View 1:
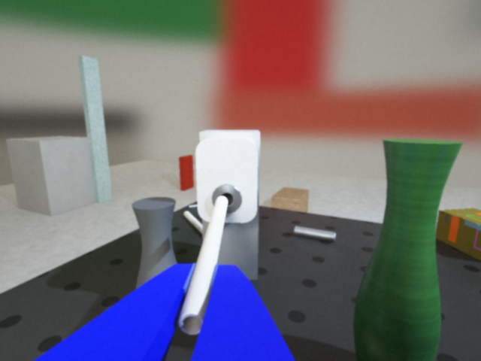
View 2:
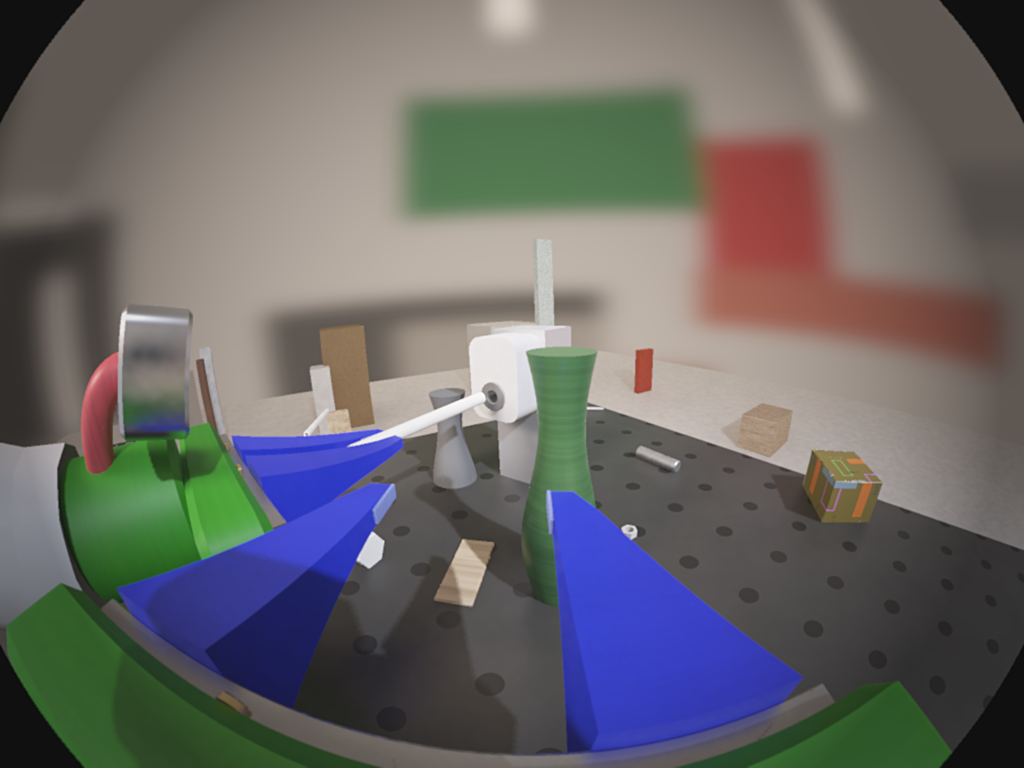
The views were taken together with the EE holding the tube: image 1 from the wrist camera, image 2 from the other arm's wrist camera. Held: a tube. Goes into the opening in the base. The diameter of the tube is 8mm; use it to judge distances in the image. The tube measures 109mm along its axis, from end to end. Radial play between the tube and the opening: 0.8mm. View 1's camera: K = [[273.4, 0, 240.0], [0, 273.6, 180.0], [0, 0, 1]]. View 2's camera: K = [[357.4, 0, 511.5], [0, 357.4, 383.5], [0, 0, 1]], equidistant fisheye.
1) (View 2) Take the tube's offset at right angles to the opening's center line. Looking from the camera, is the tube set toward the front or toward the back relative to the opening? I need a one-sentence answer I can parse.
It is set toward the back.
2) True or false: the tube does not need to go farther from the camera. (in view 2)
True
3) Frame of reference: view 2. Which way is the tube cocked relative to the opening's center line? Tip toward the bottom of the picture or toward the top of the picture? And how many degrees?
2 degrees up
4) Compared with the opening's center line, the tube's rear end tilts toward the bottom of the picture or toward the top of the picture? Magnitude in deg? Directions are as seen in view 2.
2 degrees down
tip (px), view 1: (221, 201)
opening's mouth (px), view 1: (226, 199)
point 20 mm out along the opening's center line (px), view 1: (224, 208)
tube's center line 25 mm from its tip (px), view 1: (218, 215)
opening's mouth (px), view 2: (492, 396)
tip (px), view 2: (481, 397)
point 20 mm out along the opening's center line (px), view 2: (473, 403)
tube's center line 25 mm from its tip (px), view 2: (456, 408)
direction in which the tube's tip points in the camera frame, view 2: [0.58, -0.25, 0.78]
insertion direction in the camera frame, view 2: [0.59, -0.20, 0.78]
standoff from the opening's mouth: 9 mm
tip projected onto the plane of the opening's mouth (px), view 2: (489, 395)
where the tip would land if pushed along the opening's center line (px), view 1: (223, 198)
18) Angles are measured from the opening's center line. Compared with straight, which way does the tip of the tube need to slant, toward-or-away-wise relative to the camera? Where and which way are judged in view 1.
Away from the camera
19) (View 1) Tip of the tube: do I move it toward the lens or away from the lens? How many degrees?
Away from the lens, 2°
